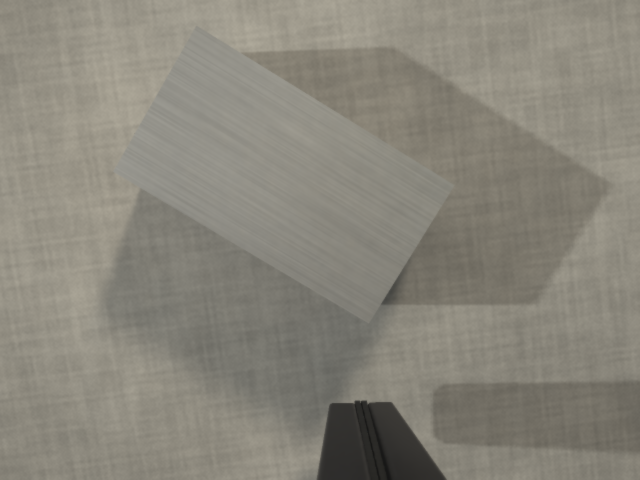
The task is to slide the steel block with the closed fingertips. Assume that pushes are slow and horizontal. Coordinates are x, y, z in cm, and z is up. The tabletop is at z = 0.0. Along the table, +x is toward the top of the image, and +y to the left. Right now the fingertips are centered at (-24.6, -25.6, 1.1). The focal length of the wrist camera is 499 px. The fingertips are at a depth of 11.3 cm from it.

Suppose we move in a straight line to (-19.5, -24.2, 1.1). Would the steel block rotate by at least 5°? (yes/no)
yes
